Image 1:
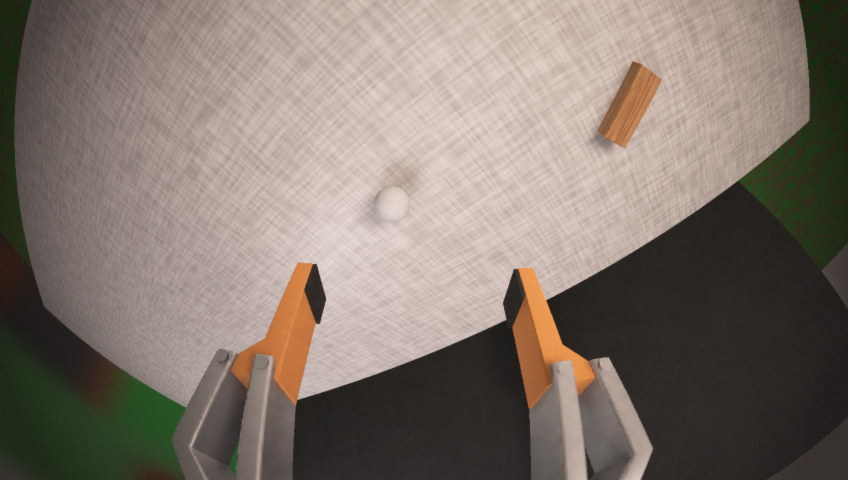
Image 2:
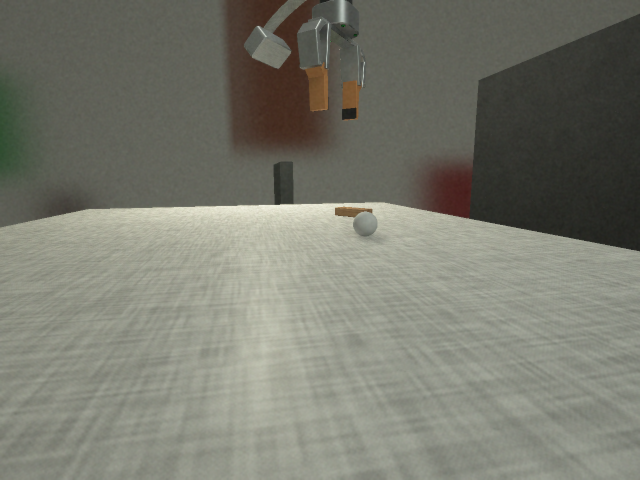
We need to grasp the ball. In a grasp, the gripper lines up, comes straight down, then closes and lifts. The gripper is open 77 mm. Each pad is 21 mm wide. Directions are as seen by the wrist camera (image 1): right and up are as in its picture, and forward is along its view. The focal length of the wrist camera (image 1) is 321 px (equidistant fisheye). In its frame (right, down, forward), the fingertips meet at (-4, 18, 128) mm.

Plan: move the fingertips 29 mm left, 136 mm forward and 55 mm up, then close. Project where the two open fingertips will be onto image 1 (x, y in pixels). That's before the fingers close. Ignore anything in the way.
(340, 195) and (431, 197)

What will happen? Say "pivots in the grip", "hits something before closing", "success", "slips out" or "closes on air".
success
